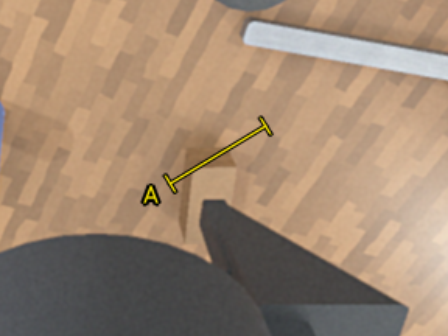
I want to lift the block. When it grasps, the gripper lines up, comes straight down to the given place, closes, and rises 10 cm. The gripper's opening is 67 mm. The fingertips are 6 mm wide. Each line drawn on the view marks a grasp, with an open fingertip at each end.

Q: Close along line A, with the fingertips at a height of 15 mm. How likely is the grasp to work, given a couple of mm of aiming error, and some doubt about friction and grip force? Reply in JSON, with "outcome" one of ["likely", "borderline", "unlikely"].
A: {"outcome": "unlikely"}
